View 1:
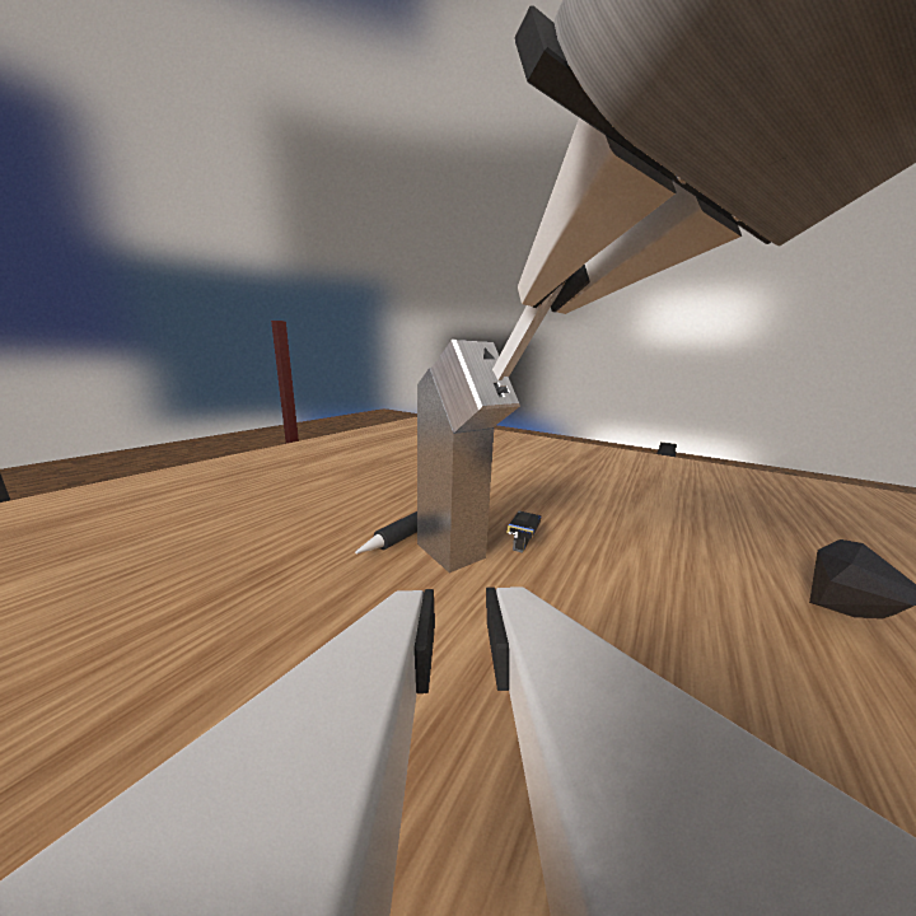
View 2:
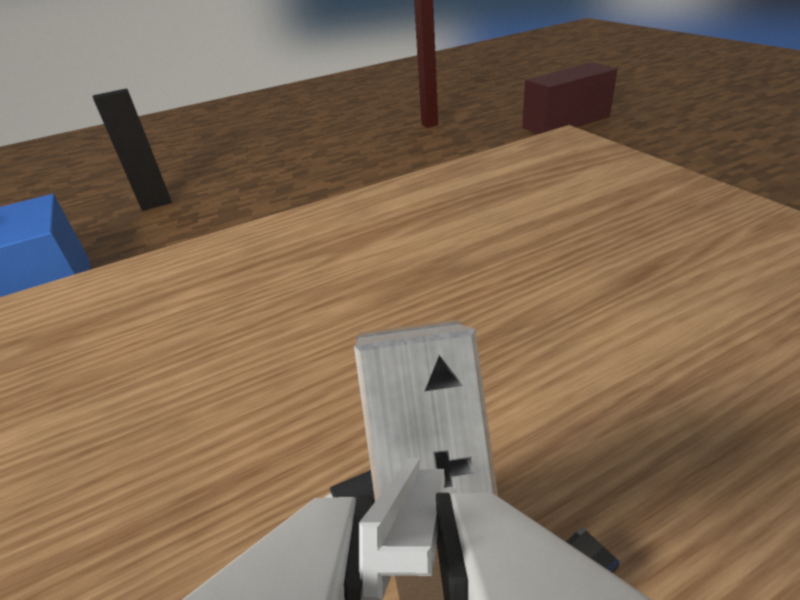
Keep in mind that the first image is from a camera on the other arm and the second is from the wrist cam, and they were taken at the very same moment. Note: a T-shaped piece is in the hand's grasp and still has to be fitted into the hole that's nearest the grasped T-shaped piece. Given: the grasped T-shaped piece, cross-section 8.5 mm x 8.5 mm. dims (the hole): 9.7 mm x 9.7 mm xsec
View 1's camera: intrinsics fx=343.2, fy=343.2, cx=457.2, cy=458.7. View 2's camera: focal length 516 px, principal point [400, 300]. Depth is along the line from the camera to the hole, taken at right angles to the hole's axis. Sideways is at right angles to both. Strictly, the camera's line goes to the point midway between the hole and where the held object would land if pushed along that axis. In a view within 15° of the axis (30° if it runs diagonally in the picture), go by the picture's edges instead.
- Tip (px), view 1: [501, 375]
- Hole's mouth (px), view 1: [502, 389]
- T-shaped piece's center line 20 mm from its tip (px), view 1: [516, 348]
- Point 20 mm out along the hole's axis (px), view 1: [523, 370]
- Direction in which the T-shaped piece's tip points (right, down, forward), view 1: [-0.32, 0.53, 0.79]
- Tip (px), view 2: [427, 475]
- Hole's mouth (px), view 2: [454, 468]
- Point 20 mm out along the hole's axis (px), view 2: [467, 497]
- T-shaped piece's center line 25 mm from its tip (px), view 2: [420, 494]
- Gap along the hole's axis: 10.7 mm
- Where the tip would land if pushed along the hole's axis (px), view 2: [423, 462]
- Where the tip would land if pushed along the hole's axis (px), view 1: [490, 385]
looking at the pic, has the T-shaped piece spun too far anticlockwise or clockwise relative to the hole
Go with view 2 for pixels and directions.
clockwise
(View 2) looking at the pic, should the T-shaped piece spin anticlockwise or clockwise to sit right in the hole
anticlockwise
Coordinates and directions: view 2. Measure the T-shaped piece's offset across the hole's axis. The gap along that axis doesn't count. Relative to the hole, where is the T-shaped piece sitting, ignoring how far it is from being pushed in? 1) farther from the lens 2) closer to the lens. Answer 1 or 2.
2
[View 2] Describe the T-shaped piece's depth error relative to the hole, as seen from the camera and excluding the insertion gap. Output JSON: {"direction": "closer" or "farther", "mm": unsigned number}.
{"direction": "closer", "mm": 4.5}
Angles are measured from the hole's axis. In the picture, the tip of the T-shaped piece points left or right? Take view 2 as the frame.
right
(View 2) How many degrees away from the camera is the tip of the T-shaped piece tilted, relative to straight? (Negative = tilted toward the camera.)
13°
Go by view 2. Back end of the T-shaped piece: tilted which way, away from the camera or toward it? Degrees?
Toward the camera, 13°
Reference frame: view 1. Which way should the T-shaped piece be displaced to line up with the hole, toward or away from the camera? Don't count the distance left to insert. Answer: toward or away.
away
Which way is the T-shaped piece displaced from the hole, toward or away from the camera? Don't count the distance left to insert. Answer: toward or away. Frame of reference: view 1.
toward
